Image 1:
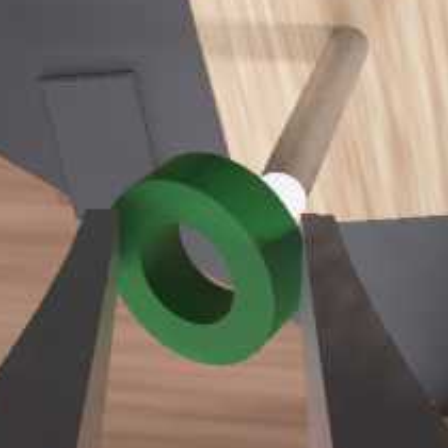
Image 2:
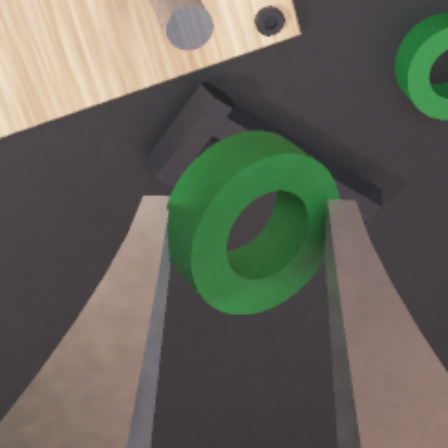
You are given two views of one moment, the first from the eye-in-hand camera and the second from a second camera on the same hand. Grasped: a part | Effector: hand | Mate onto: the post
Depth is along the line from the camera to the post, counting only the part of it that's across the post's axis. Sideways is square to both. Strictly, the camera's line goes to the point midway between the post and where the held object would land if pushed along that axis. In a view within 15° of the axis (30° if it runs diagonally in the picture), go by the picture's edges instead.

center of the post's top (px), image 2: (190, 28)
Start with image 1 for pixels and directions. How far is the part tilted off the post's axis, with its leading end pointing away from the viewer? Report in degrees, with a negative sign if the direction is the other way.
-6.8
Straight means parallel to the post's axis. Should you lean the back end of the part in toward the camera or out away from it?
toward
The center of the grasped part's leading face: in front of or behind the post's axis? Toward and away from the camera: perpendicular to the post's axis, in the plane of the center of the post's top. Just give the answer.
in front
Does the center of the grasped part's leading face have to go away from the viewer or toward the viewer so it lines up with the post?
away
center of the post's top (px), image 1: (279, 196)
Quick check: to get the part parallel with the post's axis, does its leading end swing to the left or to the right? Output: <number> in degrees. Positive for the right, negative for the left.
-16.4
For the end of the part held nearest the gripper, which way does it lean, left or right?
left
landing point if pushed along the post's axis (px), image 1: (287, 115)
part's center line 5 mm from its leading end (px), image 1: (197, 264)
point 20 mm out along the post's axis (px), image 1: (240, 283)
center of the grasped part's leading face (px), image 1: (224, 241)
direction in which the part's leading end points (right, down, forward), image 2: [-0.54, -0.31, 0.78]
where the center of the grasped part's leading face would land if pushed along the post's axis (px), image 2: (186, 103)
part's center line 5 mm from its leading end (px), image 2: (258, 227)
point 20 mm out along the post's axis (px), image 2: (222, 87)
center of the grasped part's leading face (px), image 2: (236, 208)
